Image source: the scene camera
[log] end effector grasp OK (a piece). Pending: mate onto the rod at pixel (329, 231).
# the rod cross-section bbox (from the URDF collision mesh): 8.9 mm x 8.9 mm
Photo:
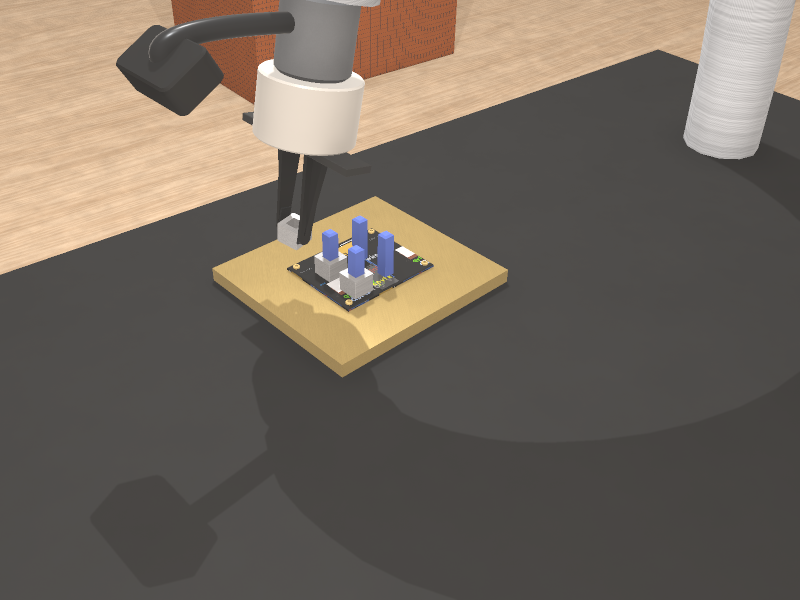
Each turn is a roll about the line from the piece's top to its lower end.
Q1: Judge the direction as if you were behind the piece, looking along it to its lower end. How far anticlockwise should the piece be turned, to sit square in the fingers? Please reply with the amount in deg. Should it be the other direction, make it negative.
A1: -13
